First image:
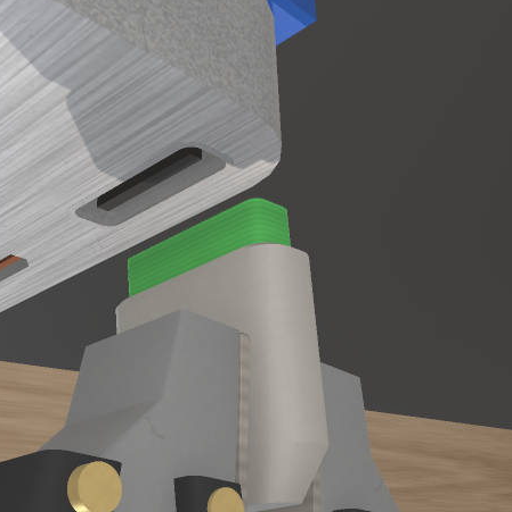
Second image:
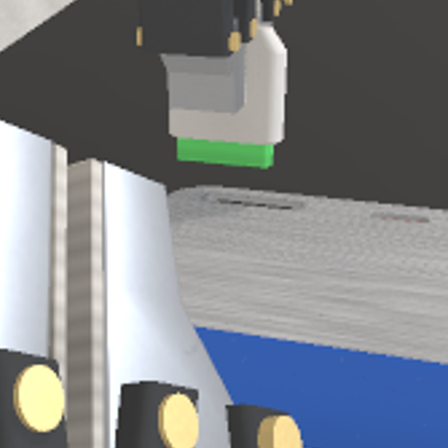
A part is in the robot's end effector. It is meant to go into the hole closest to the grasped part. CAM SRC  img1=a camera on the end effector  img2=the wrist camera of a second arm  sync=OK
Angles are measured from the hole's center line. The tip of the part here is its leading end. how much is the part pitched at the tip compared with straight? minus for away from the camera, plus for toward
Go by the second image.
+3°
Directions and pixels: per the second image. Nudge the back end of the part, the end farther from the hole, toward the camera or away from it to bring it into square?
Toward the camera
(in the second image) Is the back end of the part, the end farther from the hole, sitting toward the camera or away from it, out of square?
Away from it
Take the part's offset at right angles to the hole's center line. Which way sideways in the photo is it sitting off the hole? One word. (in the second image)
left
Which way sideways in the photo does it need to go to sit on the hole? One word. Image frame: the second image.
right
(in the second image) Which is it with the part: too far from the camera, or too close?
Too far from the camera, 4 mm.
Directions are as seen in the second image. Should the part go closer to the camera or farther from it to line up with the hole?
Closer
